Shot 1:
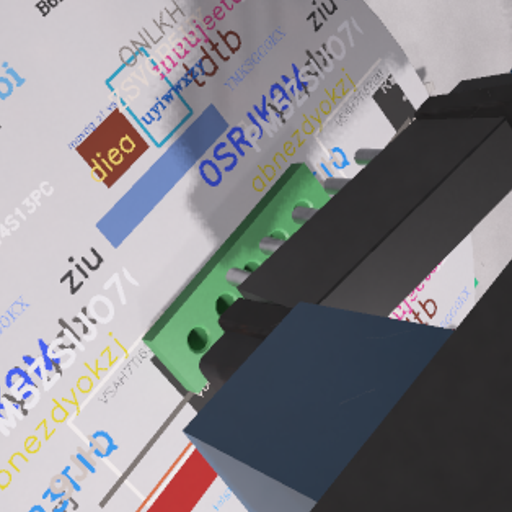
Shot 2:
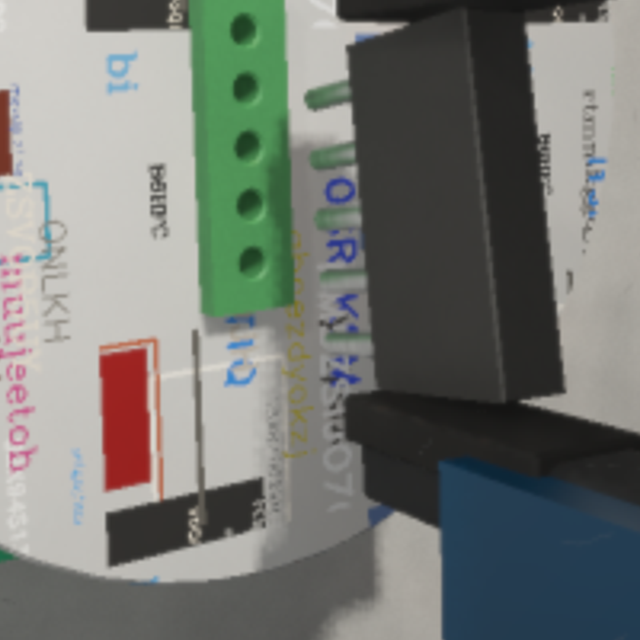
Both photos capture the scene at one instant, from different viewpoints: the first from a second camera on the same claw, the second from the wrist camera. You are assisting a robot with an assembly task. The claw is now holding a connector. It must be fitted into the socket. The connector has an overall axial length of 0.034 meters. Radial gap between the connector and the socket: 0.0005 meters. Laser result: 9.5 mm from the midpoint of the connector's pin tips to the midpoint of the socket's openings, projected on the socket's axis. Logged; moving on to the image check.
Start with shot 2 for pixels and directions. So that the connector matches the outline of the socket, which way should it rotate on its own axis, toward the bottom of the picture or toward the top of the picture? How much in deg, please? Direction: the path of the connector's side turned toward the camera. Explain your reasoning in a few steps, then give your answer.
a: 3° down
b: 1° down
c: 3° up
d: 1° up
Across its leading end, its midline runs from (313,88) to (335,354)
Matched to the socket, that would run from (307,89) to (341,353)
So it's rolled about 3° toward the top of the picture
Final answer: a
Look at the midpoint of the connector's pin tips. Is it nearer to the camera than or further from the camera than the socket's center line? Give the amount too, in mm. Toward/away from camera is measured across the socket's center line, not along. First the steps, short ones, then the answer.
Shot 2: leading end at (324,219), socket at (249,148)
Shot 1: leading end at (299,215), socket at (253,272)
Let g be the gap along the axis, d the offset away from shot 2's camera, and s the offset downward in shot 2
s ≈ 8.3 mm
In shot 2 it looks 10.4 mm out along the axis: 0.53 g + 0.85 d - 0.04 s = 10.4
In shot 1 it looks 7.2 mm out along the axis: 0.57 g - 0.51 d + 0.64 s = 7.2
Solving: g = 9.4 mm, d = 6.8 mm
Final answer: 6.8 mm further
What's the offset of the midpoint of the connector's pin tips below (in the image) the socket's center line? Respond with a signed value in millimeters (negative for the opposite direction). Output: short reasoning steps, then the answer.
Leading end at (324,219), socket at (249,148)
Gap along the axis ≈ 9.5 mm
Pushed straight in, it lands at (283,213)
Its miss has a component of 60.3 px toward the bottom of the picture
Scale that way ≈ 7.23 px/mm
Offset = 60.3 / 7.23 = 8.3 mm
Final answer: 8.3
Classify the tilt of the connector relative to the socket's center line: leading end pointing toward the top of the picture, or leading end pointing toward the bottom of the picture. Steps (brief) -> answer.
Leading end at (324,219)
30 mm back along its center line: (489,202)
If it were straight, that would be at (489,247)
The difference has a component of 44.8 px toward the top of the picture
At about 9.29 px/mm, that's 44.8 / 9.29 = 4.8 mm
Its tail end leans asin(4.8 / 30) = 9° that way, so its leading end points toward the bottom of the picture
Final answer: Down
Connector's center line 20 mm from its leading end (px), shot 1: (367,226)
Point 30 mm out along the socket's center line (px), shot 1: (368,282)
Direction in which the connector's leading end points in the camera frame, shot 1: [-0.37, -0.04, 0.93]
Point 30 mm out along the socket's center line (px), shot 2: (391,159)
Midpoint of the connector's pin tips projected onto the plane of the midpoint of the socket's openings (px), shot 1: (267,215)
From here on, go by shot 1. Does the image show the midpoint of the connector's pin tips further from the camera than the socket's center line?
Yes
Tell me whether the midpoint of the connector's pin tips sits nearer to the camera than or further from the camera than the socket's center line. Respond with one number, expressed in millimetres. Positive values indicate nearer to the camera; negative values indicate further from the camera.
-2.8
